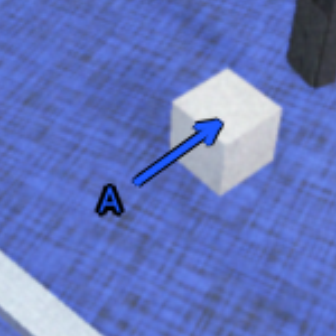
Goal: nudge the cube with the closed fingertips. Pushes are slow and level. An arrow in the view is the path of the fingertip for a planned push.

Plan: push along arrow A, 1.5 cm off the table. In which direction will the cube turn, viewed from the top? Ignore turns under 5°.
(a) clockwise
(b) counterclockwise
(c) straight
a
